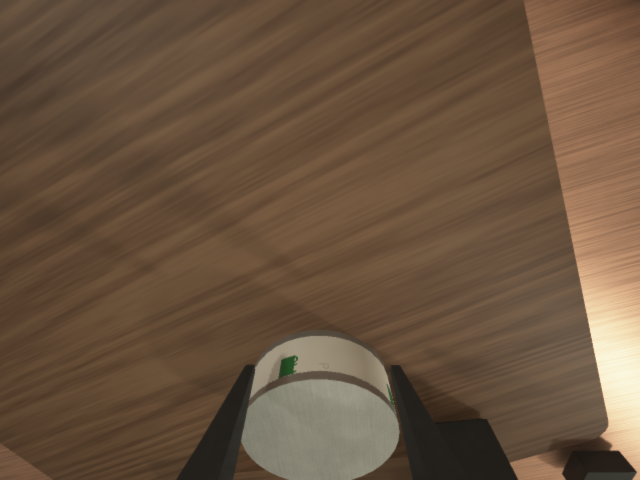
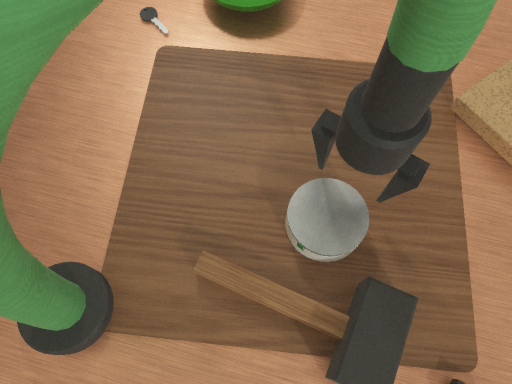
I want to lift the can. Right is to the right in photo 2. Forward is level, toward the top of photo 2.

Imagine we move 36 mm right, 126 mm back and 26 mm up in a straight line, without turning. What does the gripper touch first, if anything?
The can
